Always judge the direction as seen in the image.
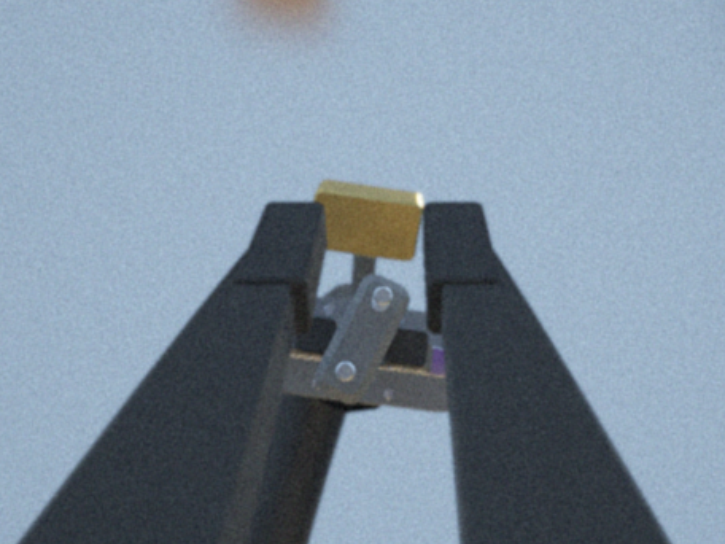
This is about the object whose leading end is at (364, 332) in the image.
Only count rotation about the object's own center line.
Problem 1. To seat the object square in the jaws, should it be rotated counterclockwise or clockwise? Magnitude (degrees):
19° counterclockwise
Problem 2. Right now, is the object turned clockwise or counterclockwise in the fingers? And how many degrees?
19° clockwise
